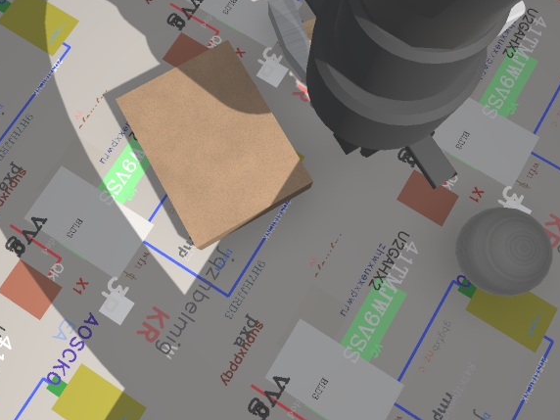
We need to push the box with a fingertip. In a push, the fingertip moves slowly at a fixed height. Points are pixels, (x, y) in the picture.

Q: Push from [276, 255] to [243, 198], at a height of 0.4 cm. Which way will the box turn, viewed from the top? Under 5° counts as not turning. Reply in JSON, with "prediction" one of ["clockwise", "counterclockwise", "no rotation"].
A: {"prediction": "no rotation"}
